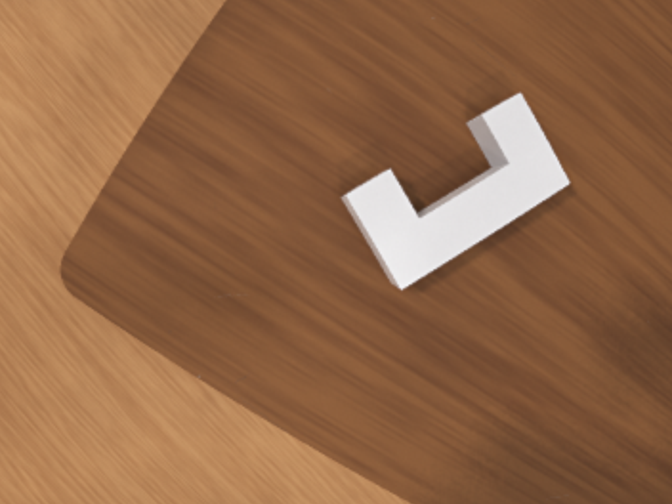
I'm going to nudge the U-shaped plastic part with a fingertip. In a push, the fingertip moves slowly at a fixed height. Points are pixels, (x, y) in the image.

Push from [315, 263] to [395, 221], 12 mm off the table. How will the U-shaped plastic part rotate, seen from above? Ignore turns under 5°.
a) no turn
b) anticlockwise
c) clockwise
a
